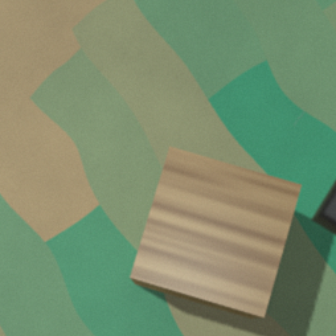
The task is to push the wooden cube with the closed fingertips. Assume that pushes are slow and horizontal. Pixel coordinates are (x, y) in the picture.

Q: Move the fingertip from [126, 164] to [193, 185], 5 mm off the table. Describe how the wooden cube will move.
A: It slides, and turns clockwise by about 25° (seen from above).
